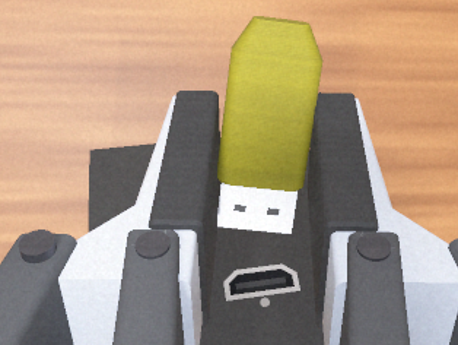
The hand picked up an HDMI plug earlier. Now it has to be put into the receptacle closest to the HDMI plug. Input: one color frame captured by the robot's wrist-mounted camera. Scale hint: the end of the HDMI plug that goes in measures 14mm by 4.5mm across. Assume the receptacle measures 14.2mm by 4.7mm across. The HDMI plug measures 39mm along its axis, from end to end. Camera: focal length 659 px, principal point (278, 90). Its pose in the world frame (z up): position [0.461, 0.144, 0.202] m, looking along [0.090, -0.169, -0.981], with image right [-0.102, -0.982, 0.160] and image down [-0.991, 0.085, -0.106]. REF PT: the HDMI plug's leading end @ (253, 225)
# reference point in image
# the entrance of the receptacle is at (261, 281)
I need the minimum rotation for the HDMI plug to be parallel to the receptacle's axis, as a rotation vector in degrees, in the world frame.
[-8, -30, 7]
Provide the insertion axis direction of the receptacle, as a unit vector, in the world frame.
[-0.62, 0.00, -0.78]
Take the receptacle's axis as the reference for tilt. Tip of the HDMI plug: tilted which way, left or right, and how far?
3.4° to the left
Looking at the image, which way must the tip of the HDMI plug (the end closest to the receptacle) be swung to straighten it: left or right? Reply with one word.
right
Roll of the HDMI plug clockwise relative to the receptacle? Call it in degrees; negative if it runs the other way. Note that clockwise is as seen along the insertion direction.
10.4
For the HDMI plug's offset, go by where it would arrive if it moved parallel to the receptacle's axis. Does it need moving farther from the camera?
Yes.
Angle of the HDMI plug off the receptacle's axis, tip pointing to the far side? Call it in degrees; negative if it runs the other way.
-31.4
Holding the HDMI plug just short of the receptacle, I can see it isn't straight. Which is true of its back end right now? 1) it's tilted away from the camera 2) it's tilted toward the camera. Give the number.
1
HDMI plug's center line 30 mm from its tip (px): (274, 71)
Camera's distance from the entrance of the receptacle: 15.2 cm
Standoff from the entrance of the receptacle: 27.4 mm
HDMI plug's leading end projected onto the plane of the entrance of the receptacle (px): (249, 295)
